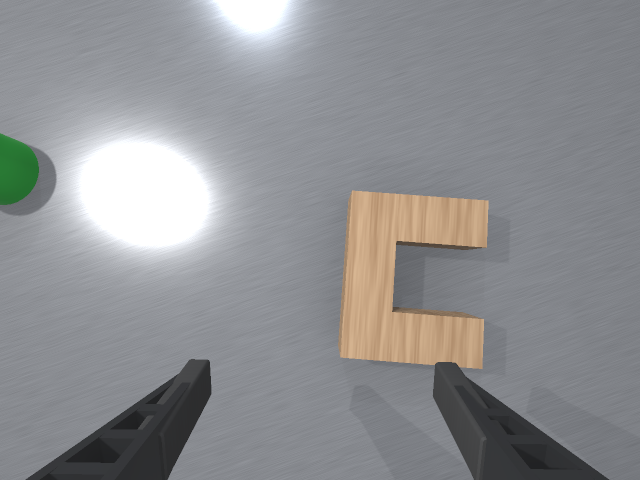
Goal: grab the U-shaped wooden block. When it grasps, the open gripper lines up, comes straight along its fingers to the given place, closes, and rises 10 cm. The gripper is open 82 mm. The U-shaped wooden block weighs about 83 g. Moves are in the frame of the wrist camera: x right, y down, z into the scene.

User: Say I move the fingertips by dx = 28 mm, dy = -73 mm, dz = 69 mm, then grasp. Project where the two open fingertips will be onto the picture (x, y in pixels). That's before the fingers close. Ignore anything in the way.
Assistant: (298, 201) and (441, 202)

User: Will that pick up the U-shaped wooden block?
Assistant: No

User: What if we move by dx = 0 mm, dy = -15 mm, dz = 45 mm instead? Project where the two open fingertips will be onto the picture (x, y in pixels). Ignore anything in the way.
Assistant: (240, 310) and (402, 311)

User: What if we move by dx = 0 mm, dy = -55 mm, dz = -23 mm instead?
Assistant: (186, 226) and (459, 229)

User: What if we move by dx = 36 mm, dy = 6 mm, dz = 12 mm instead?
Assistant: (310, 380) and (513, 382)

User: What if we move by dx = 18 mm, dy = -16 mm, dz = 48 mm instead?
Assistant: (276, 307) and (436, 308)

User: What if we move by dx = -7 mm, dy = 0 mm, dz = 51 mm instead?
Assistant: (230, 336) and (387, 338)

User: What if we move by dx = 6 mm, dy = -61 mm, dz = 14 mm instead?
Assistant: (238, 216) and (437, 217)
